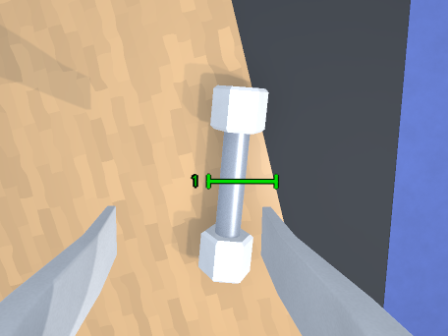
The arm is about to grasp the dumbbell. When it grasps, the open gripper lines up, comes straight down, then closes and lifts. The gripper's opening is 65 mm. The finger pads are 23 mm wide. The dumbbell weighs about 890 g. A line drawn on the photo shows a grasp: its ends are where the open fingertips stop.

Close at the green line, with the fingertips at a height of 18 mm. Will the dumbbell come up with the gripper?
Yes
